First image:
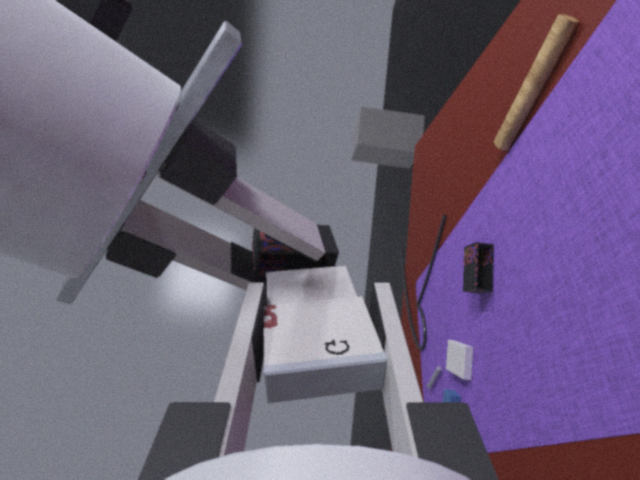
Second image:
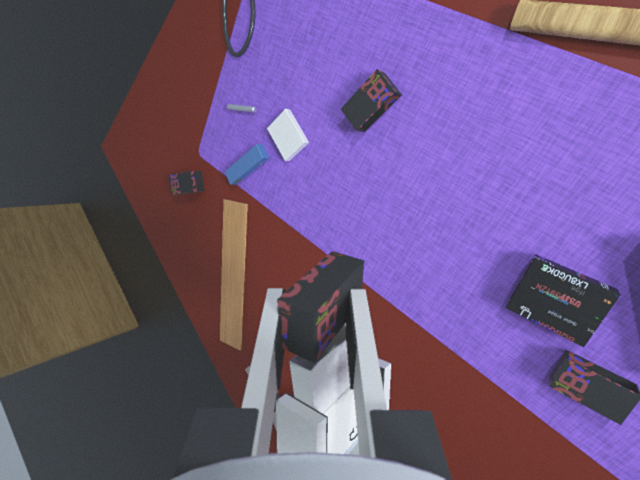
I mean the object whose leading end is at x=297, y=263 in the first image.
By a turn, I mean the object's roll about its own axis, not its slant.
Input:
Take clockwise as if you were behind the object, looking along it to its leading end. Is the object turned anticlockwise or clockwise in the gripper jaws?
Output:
clockwise
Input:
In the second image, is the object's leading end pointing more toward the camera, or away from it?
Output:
away
